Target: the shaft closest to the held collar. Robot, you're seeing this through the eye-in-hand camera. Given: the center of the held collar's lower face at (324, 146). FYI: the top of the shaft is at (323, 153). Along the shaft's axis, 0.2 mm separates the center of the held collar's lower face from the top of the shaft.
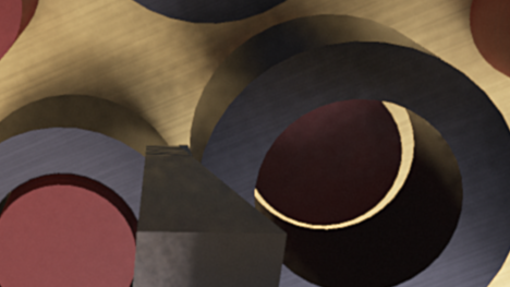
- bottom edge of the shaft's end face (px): (319, 226)
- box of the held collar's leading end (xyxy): [189, 13, 464, 273]
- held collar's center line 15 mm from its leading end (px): (348, 183)
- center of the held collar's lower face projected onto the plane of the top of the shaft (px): (324, 146)
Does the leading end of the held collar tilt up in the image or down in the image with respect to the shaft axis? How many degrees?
0°
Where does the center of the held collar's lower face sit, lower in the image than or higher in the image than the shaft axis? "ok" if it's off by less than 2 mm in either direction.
ok
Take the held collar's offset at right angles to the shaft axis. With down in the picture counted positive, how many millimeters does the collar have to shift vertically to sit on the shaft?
1.0 mm
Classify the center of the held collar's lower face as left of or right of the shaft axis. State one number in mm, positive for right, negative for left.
+0.1
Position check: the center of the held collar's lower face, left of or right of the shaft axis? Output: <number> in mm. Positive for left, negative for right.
-0.1
